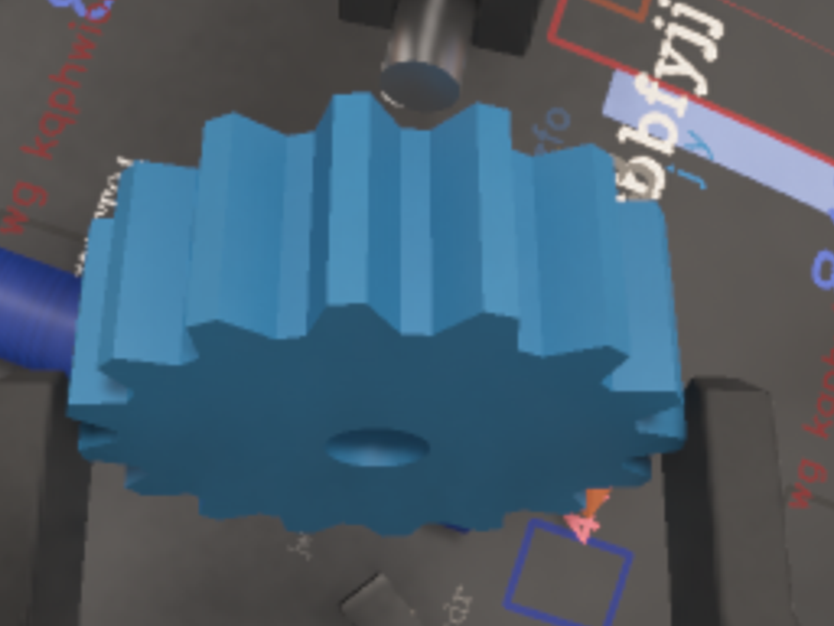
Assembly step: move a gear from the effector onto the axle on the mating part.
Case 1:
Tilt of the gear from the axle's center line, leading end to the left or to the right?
Left

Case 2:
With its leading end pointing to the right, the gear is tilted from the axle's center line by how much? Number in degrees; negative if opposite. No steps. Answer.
-10

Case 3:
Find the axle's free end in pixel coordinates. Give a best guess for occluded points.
[419, 87]

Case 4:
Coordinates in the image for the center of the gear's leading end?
[379, 271]

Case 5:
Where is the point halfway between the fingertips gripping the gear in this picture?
[377, 396]

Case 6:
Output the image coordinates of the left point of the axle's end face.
[379, 78]

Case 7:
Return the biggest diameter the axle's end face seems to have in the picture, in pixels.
82 px

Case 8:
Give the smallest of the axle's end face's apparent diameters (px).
49 px

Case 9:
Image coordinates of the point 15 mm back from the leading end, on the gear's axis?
[377, 445]

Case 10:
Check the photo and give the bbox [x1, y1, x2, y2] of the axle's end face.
[379, 60, 459, 111]

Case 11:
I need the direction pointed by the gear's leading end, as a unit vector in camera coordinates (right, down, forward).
[0.01, -0.95, 0.30]

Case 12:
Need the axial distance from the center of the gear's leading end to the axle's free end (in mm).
19 mm

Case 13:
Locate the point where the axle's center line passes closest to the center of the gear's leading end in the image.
[379, 268]

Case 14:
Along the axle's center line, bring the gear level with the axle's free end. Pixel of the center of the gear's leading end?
[419, 89]

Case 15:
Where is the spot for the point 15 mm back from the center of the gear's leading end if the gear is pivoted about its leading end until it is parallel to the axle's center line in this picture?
[342, 442]

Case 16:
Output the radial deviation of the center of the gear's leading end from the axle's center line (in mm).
0 mm
